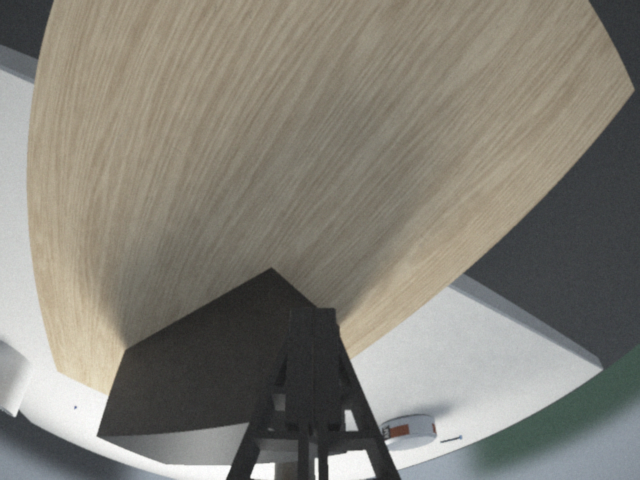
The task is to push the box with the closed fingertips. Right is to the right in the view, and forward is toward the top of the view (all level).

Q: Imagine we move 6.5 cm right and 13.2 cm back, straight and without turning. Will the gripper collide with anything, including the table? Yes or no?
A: No
